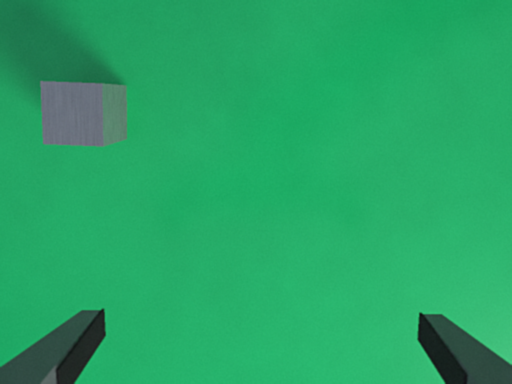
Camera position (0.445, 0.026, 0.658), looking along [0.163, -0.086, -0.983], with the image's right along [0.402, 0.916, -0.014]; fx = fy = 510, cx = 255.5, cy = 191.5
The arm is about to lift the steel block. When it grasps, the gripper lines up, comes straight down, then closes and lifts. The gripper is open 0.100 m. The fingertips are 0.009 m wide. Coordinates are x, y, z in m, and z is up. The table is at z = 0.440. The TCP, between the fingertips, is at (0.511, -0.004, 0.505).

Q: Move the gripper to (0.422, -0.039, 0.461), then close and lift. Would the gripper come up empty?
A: No.

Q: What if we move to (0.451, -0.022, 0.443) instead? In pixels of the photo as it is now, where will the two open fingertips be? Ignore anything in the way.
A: (48, 154) and (283, 156)

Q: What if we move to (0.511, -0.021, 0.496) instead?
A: (68, 329) and (361, 332)
